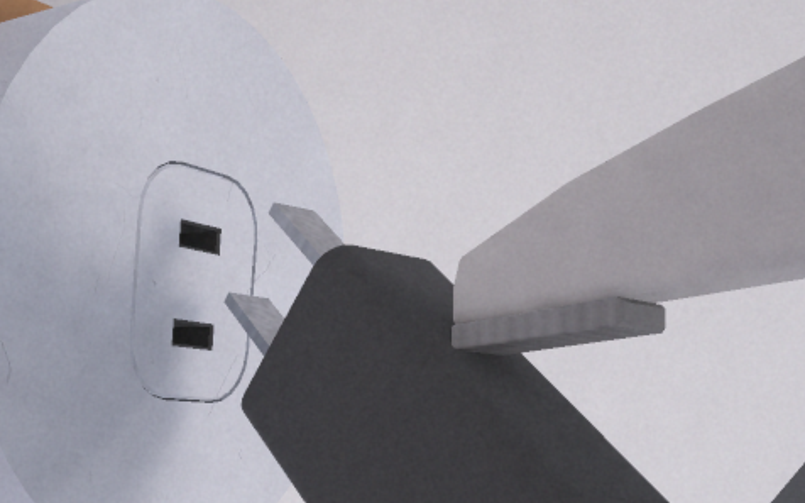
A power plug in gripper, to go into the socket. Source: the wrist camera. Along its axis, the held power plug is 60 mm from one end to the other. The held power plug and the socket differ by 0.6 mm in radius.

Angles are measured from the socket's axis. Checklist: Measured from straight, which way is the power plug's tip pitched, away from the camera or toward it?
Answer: The tip is pitched 22° away from the camera.

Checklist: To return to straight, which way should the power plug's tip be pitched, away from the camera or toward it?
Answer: The tip should be pitched 22° toward the camera.

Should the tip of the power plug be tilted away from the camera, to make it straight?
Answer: No

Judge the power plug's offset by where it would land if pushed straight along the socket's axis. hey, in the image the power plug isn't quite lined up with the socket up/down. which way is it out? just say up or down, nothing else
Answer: up

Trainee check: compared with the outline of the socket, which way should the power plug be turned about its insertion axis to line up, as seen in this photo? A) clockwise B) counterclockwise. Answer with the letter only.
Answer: A

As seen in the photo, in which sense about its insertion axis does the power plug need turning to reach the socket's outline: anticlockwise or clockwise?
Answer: clockwise

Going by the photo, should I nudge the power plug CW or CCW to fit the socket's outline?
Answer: Nudge it 4° CW.

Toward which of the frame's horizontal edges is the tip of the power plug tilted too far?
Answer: Toward the top edge
